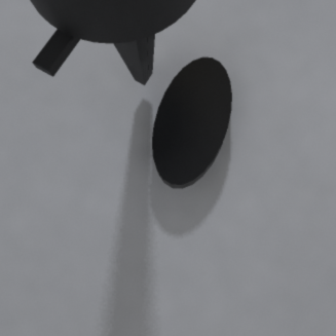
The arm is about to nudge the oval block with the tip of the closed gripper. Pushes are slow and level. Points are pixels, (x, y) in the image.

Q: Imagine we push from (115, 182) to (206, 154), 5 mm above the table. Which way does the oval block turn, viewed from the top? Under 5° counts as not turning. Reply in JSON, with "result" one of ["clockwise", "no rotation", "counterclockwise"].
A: {"result": "counterclockwise"}
